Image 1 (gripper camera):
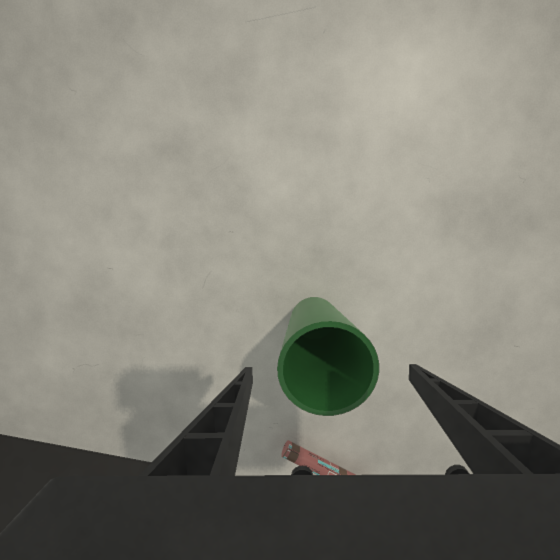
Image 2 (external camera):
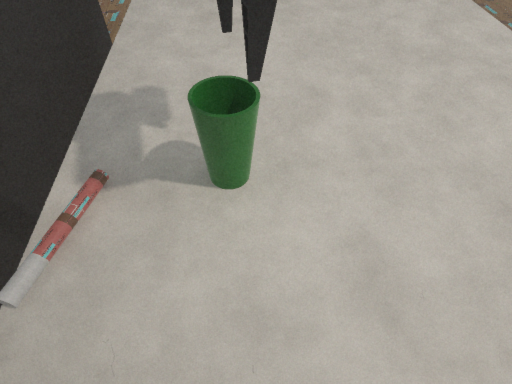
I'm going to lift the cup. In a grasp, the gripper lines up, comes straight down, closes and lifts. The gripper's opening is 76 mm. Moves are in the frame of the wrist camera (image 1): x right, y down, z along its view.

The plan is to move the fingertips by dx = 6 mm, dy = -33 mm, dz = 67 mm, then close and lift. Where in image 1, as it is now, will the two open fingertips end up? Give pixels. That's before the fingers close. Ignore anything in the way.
(269, 299) and (376, 296)

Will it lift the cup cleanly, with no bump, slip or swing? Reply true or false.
false

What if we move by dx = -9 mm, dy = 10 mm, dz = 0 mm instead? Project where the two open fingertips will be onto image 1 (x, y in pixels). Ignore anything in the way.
(235, 395) and (390, 393)

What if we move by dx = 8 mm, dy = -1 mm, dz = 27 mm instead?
(270, 358) and (402, 356)

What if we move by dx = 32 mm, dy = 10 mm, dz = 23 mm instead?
(312, 379) and (447, 377)

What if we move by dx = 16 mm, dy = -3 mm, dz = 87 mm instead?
(282, 335) and (380, 333)
